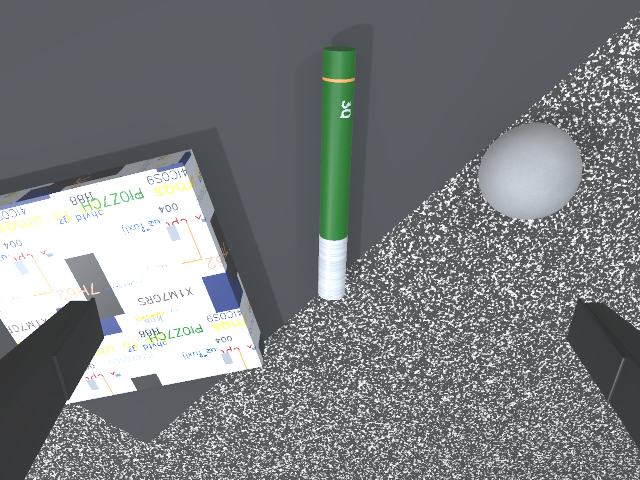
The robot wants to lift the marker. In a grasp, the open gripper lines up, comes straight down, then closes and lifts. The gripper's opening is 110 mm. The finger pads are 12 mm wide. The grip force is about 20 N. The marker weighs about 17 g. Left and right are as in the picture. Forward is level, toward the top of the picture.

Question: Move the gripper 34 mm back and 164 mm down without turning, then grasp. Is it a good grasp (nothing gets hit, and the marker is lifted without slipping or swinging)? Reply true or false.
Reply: true

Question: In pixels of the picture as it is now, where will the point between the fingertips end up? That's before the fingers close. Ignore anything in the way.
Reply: (325, 185)

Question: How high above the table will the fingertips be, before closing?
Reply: 7 mm

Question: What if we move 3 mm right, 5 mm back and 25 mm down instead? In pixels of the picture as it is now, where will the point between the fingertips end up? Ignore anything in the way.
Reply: (345, 277)

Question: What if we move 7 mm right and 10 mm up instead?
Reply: (368, 347)

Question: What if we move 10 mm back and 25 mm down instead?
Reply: (333, 294)

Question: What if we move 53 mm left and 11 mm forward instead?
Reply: (100, 279)

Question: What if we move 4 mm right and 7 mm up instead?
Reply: (353, 337)

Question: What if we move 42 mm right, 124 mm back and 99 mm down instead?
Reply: (408, 395)

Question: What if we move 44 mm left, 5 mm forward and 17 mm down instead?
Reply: (163, 261)

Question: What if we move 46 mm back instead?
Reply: (333, 453)
